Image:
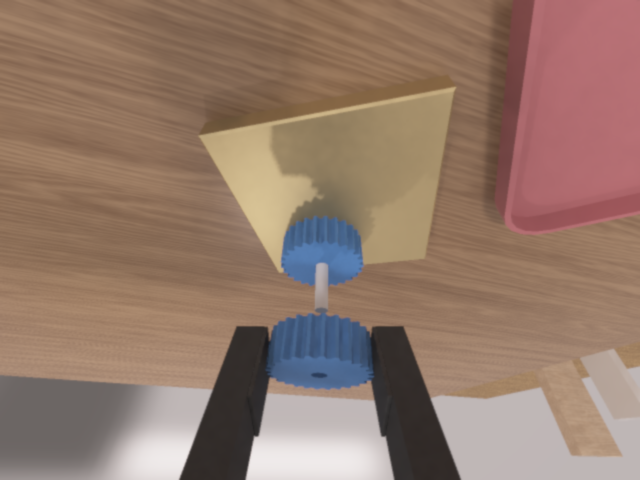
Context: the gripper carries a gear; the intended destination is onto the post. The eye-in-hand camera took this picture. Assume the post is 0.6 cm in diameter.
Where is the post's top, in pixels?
(321, 310)
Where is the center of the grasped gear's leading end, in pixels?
(320, 336)
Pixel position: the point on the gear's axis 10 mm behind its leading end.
(319, 361)
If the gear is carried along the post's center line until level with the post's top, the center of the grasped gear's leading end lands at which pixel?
(321, 310)
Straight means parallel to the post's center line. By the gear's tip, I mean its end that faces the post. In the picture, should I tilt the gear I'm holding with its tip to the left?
Yes
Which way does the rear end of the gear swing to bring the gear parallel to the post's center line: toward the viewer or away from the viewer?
Away
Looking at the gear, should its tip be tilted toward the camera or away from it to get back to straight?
toward
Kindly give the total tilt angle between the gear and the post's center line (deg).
4
